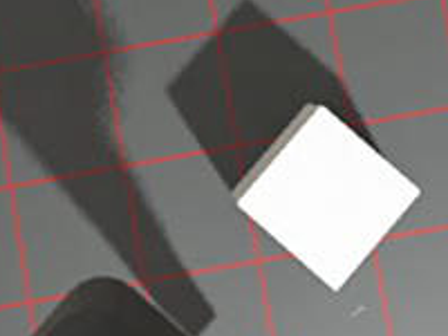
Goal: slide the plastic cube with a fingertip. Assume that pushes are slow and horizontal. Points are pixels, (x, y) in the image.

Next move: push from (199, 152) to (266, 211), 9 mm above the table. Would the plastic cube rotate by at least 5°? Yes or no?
Yes
